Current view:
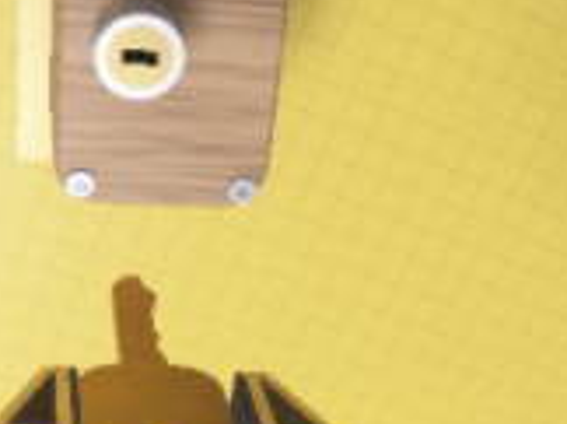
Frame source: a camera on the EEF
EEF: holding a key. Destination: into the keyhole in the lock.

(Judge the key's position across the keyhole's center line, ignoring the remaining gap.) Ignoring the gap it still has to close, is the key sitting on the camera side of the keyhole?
No
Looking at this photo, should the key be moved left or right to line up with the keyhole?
It should be moved right.
